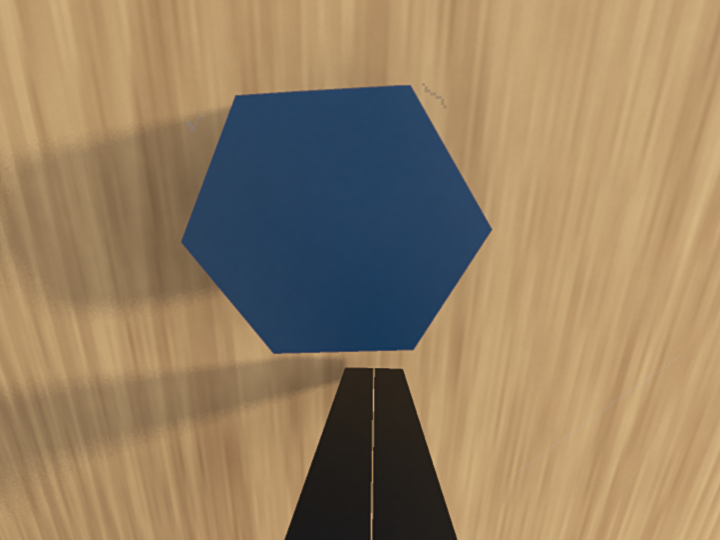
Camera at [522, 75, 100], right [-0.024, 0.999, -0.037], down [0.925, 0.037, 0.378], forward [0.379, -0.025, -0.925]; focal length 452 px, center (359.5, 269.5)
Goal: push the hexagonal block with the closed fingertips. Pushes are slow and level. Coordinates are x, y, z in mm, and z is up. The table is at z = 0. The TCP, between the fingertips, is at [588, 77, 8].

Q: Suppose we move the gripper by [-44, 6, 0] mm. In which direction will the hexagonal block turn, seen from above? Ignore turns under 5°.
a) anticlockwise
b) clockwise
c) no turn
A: a

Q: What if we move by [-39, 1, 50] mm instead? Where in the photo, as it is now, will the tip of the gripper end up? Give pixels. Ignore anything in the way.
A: [389, 347]
